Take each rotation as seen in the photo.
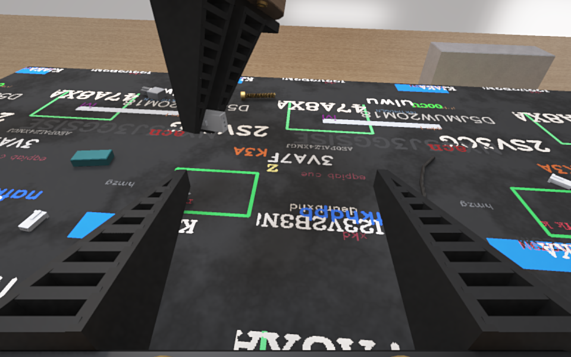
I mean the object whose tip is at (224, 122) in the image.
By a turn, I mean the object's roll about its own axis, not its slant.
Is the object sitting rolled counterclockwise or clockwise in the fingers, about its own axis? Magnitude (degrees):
Counterclockwise, 26 deg
